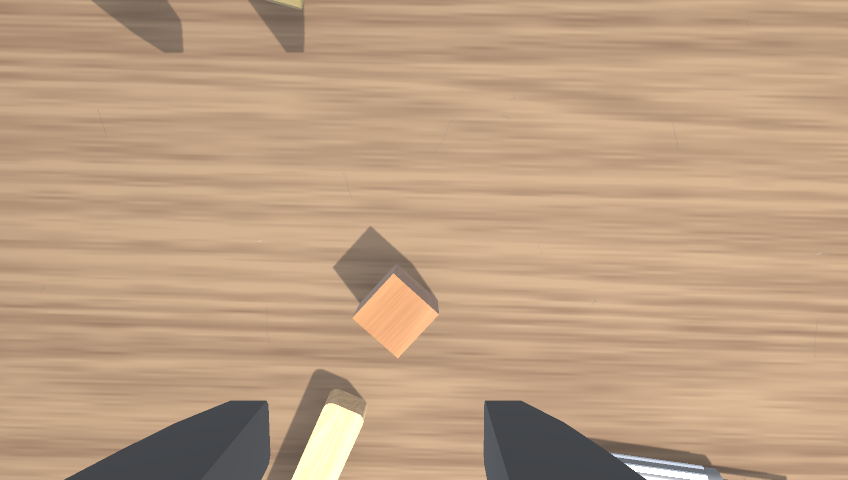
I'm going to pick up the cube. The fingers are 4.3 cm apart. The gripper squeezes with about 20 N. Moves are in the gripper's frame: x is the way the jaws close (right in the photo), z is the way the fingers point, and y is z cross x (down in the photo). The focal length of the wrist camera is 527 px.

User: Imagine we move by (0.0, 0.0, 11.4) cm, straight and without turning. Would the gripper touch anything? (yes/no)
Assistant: no

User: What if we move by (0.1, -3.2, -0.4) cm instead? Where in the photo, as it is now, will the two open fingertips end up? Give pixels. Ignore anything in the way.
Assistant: (265, 278) and (495, 278)

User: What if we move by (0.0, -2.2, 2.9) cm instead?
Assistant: (300, 289) and (472, 288)
